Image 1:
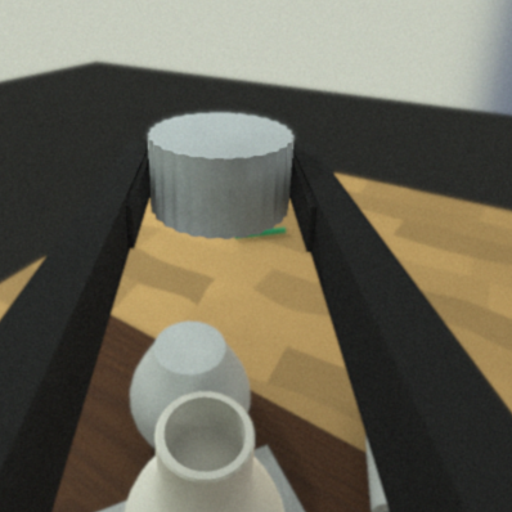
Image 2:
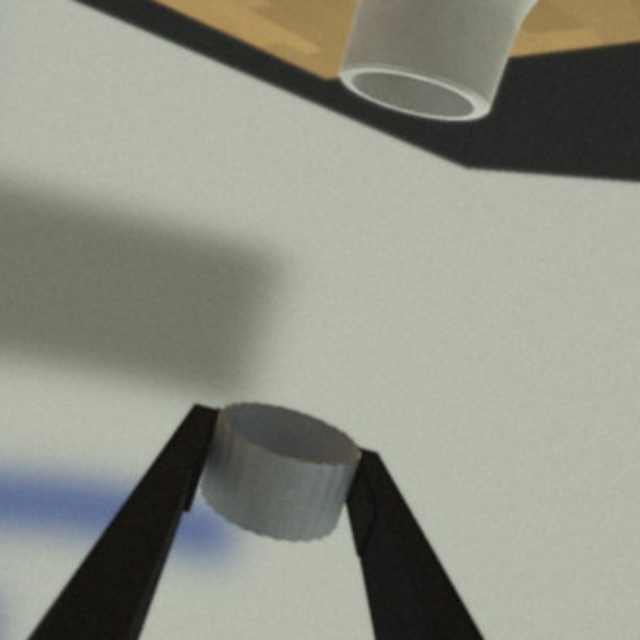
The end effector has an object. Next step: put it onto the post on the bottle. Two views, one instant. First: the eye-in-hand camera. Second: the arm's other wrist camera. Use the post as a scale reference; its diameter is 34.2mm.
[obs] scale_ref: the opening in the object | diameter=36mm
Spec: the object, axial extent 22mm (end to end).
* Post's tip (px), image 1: [204, 431]
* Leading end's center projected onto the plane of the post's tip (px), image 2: [391, 95]
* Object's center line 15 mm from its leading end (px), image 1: [220, 155]
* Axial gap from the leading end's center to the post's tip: 85.2 mm
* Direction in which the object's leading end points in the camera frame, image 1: [0.00, 0.94, 0.34]
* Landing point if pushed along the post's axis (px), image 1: [216, 420]
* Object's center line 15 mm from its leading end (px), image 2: [275, 479]
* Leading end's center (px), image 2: [290, 430]
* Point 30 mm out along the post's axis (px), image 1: [205, 362]
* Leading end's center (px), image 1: [219, 203]
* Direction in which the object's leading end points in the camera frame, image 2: [0.26, -0.92, -0.28]
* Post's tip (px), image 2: [411, 96]
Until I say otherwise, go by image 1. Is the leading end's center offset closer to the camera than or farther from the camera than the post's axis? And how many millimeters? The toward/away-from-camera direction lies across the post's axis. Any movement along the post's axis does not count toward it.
4.3 mm farther
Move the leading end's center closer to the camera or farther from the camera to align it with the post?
Closer
